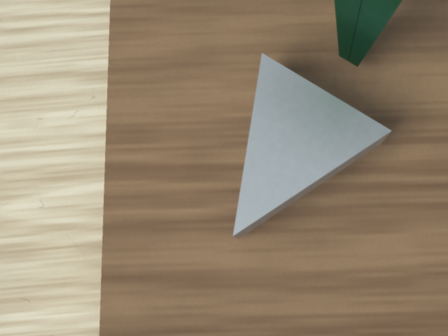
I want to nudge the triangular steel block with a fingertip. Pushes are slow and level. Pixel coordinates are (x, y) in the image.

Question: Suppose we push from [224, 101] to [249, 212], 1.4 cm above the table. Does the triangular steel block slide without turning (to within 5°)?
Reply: No

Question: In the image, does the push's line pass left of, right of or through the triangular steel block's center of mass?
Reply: Left of it

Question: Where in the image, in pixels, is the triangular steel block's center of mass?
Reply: [295, 145]

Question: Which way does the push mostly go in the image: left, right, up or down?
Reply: down
